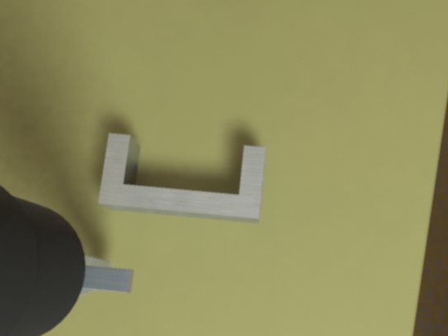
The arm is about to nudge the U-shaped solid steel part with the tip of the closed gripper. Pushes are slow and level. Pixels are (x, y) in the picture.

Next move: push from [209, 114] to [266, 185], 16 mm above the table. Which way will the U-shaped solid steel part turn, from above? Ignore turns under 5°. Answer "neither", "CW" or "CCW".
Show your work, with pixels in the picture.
In the picture, it goes mostly down.
The center of mass is at [184, 190].
The push's line passes right of the center of mass.
Pushing down, right of the center of mass, turns it clockwise.
Answer: CW
